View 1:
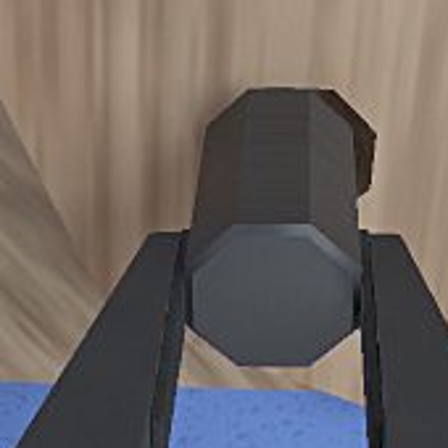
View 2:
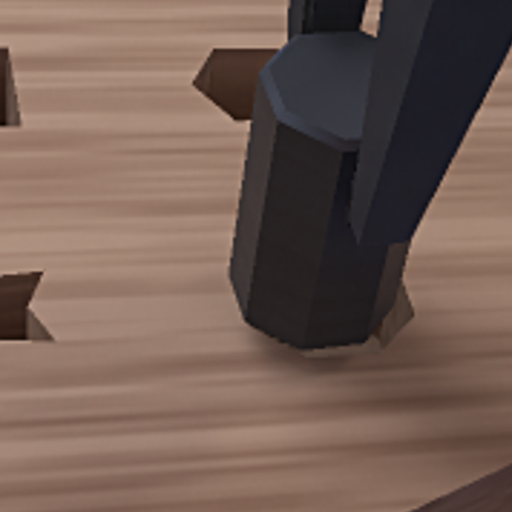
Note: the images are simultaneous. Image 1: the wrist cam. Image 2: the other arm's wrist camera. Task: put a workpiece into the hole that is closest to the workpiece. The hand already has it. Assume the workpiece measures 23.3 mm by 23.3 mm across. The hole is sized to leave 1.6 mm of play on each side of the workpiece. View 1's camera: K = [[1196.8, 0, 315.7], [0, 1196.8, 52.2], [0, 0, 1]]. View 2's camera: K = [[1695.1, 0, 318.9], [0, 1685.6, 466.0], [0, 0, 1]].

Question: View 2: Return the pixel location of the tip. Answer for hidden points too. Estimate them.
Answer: (310, 294)
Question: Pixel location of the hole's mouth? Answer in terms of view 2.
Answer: (323, 293)
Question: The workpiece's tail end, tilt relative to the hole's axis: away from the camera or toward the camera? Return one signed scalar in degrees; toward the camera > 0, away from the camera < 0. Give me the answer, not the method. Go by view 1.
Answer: 1.3
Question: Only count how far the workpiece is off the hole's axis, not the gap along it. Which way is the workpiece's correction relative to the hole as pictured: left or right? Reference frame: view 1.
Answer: Right
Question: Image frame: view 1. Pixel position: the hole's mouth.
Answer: (294, 158)
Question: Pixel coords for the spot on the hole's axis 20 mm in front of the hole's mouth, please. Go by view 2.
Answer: (345, 193)
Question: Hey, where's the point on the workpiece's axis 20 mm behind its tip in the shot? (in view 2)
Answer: (330, 196)
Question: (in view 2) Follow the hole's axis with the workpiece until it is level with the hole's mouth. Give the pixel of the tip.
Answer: (307, 306)
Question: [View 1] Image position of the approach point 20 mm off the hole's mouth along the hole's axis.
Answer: (297, 228)
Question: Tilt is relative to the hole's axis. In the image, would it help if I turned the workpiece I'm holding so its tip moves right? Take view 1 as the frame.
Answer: No
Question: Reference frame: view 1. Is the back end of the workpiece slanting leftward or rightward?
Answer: It slants leftward.
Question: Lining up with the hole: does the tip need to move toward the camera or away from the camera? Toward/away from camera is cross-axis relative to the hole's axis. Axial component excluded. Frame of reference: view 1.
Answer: Away
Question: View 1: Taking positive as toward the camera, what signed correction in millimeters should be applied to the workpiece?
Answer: -3.3 mm
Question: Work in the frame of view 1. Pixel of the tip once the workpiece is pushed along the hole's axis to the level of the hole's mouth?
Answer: (279, 141)
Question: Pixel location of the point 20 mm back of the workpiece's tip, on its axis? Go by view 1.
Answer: (276, 217)
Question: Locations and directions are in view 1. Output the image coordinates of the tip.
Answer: (279, 149)
